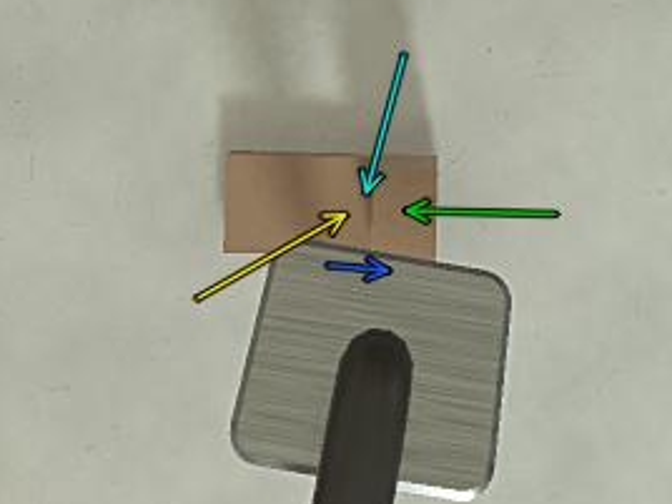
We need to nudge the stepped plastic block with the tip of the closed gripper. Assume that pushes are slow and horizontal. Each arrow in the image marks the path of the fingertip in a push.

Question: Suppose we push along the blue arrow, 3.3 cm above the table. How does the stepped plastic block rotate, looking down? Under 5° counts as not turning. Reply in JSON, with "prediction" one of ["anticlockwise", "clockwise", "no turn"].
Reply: {"prediction": "anticlockwise"}
